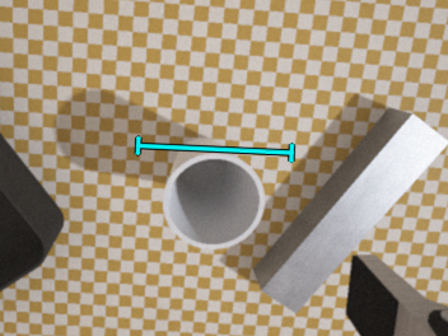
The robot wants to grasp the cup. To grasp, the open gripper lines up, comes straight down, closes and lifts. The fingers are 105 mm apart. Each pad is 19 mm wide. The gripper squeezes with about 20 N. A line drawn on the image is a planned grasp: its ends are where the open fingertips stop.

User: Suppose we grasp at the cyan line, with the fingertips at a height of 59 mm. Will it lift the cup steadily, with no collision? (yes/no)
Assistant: no
